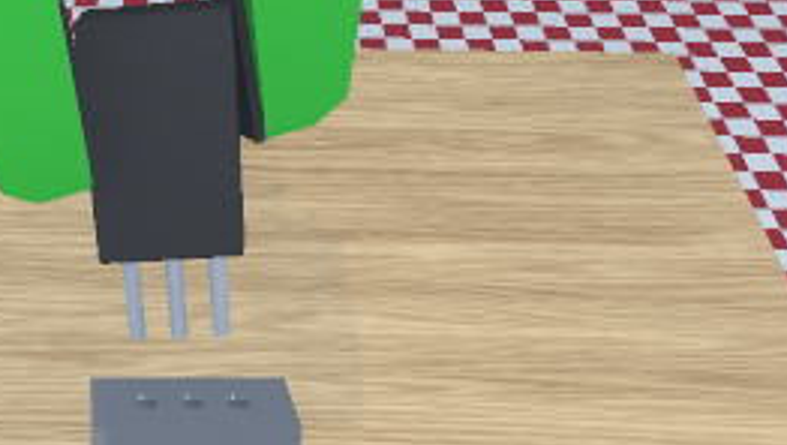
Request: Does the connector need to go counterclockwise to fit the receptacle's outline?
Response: Yes
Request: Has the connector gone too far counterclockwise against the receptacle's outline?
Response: No
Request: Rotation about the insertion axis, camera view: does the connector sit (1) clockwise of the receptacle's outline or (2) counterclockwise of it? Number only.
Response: 1
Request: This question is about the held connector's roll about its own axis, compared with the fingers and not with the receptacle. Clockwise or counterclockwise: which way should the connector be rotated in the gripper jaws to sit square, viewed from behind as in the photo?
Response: Counterclockwise
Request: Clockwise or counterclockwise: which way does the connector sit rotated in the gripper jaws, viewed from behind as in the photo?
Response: Clockwise
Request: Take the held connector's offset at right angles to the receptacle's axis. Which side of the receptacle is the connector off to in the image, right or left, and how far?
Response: Left, 1.3 mm
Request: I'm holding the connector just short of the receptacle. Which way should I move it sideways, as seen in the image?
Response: Right.
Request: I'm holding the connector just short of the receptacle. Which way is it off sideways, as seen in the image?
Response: Left.
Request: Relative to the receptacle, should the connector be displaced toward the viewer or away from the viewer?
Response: Toward the viewer
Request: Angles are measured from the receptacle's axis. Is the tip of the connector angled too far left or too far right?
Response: Too far right
